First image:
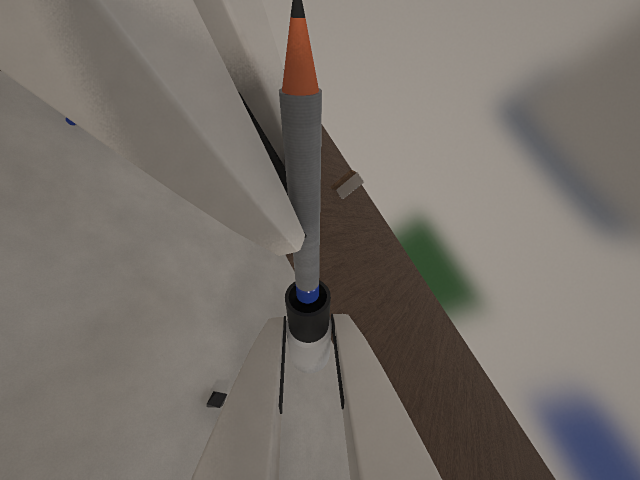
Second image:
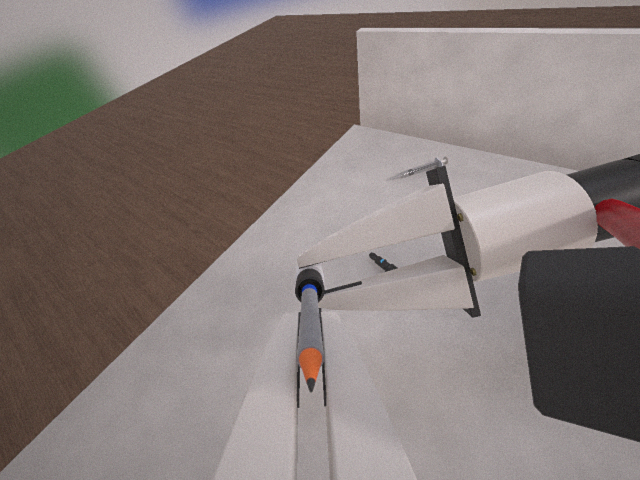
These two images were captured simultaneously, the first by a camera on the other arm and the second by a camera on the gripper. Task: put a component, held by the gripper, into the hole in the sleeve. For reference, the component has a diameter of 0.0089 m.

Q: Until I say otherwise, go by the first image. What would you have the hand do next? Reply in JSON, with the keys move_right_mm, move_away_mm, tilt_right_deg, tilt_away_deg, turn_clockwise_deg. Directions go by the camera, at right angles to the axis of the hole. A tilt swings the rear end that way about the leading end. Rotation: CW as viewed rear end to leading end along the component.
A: {"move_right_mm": 0.0, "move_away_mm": -0.3, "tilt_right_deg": 0, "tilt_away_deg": 0, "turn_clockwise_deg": 0}
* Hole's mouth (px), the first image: (307, 296)
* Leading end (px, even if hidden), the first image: (307, 295)
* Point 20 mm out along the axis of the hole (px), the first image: (306, 262)
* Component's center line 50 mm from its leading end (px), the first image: (303, 185)
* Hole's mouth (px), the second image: (309, 290)
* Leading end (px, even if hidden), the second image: (309, 291)
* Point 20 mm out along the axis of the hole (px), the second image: (310, 302)
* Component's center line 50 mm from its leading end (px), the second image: (310, 328)
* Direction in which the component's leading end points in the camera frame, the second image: [-0.05, -0.11, 0.99]
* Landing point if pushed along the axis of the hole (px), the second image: (309, 290)
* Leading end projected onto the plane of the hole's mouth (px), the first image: (307, 295)

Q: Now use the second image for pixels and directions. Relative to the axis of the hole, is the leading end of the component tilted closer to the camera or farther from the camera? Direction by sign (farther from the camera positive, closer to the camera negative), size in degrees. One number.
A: 0.0

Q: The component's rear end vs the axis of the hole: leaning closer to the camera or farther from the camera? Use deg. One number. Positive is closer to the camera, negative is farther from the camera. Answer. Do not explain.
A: 0.0
